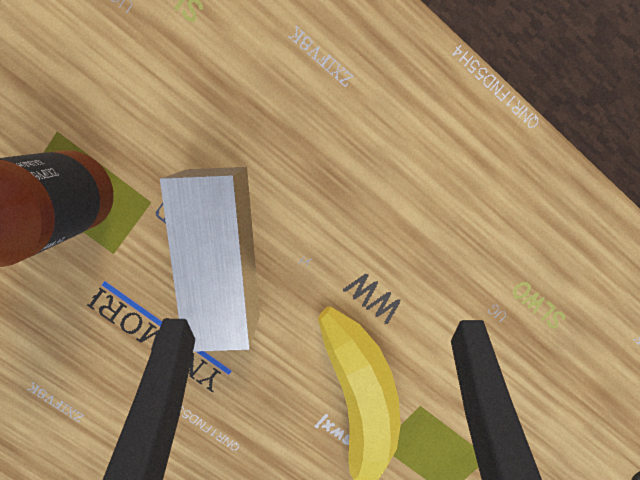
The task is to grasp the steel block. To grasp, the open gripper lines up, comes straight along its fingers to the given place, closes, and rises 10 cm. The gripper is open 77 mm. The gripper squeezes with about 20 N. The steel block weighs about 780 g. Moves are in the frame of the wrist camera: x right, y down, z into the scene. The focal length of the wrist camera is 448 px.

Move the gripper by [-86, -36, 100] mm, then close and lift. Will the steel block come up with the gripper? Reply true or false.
false
